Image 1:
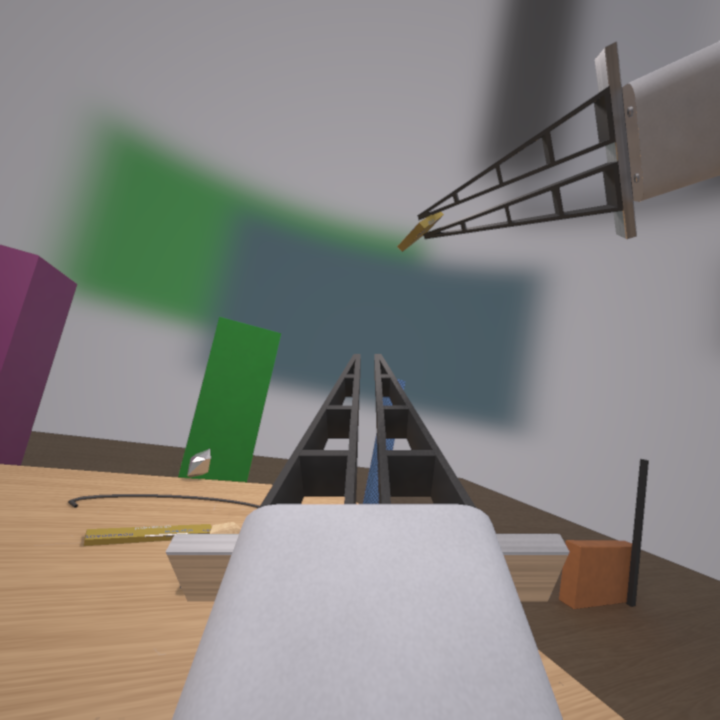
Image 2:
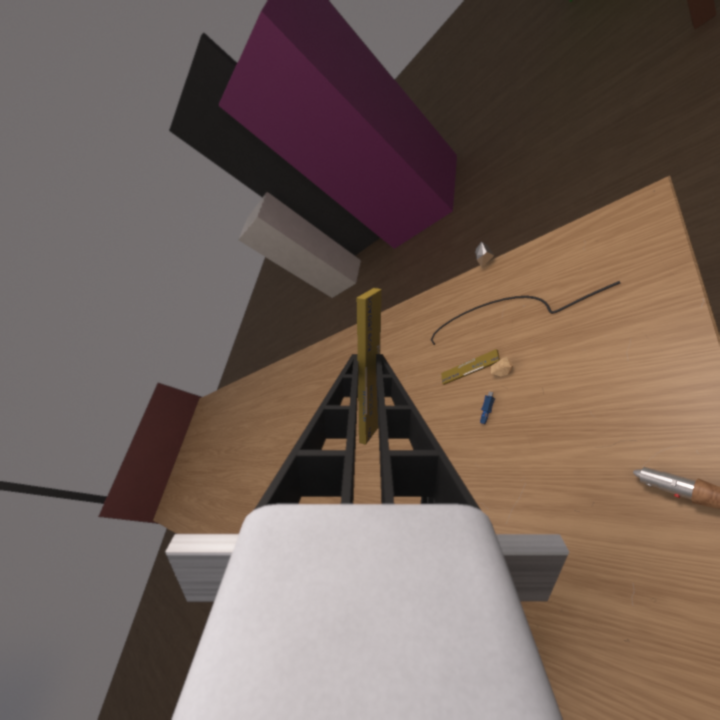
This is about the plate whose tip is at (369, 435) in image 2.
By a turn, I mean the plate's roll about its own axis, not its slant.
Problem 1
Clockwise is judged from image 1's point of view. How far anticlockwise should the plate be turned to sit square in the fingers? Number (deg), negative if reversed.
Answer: -26
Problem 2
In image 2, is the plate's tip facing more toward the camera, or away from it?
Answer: away
